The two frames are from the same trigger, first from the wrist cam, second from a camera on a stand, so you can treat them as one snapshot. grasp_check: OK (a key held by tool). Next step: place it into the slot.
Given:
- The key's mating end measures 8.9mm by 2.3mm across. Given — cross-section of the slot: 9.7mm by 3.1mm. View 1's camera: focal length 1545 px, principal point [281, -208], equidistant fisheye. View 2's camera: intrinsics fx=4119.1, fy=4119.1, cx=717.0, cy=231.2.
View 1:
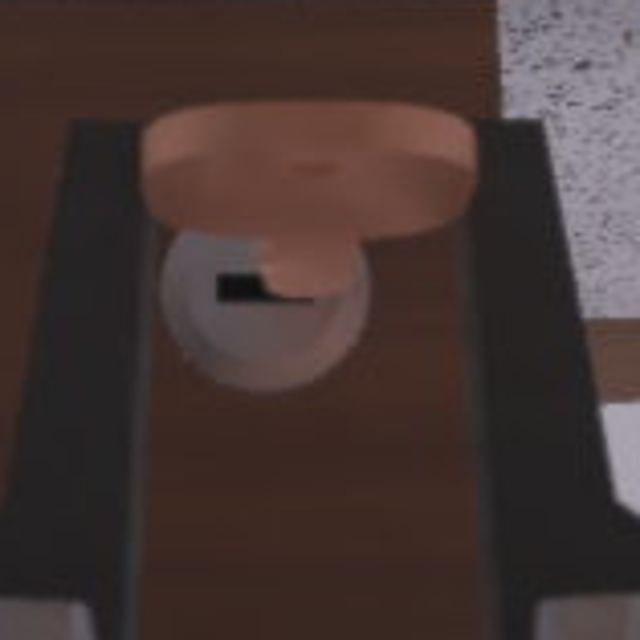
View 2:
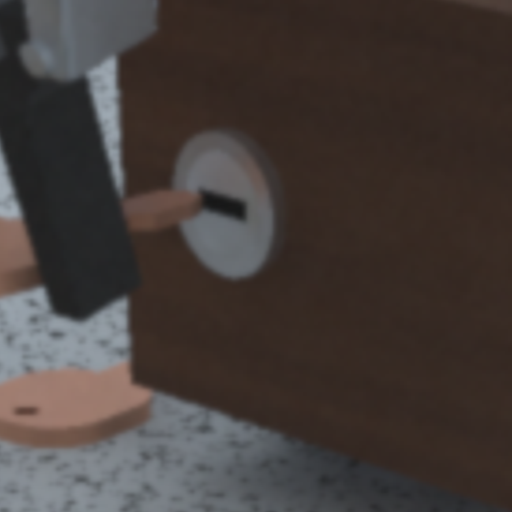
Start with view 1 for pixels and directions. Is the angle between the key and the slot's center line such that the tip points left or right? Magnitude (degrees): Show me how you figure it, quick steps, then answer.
Tip at [301, 286]
30 mm back along its center line: [306, 202]
If it were straight, that would be at [295, 202]
The difference has a component of 11.3 px right
At about 12.76 px/mm, that's 11.3 / 12.76 = 0.9 mm
Its rear end leans asin(0.9 / 30) = 2° that way, so its tip points left
Final answer: left, 2°
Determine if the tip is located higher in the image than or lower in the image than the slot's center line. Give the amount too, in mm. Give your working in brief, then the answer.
Tip at [301, 286], slot at [265, 287]
Gap along the axis ≈ 1.6 mm
Pushed straight in, it lands at [302, 289]
Its miss has a component of 2.0 px down in the image
Scale that way ≈ 9.83 px/mm
Offset = 2.0 / 9.83 = 0.2 mm
Final answer: lower, 0.2 mm
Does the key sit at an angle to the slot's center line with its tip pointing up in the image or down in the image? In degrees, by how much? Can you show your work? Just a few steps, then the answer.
Tip at [301, 286]
30 mm back along its center line: [306, 202]
If it were straight, that would be at [295, 202]
The difference has a component of 0.6 px down in the image
At about 12.13 px/mm, that's 0.6 / 12.13 = 0.0 mm
Its rear end leans asin(0.0 / 30) = 0° that way
Final answer: 0°
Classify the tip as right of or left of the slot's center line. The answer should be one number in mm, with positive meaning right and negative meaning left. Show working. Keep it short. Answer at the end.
Tip at [301, 286], slot at [265, 287]
Gap along the axis ≈ 1.6 mm
Pushed straight in, it lands at [302, 289]
Its miss has a component of 37.1 px right
Scale that way ≈ 10.25 px/mm
Offset = 37.1 / 10.25 = 3.6 mm
Final answer: 3.6
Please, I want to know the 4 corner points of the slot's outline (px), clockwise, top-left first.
[215, 272], [314, 272], [314, 302], [215, 303]
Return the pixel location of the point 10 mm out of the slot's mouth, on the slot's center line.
[260, 264]
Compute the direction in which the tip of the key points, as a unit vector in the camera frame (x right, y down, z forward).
[0.00, 0.52, 0.86]
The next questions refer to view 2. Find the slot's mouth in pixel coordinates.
[222, 205]
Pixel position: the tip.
[196, 201]
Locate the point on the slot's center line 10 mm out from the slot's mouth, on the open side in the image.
[166, 220]
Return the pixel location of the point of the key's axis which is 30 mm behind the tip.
[18, 247]
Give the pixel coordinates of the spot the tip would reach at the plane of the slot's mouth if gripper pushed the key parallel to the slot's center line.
[205, 198]
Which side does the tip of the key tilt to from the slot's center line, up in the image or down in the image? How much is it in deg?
down, 1°
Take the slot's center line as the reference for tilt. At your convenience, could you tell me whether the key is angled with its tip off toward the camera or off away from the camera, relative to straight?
Toward
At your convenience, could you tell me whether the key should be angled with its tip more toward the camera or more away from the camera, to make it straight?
Away
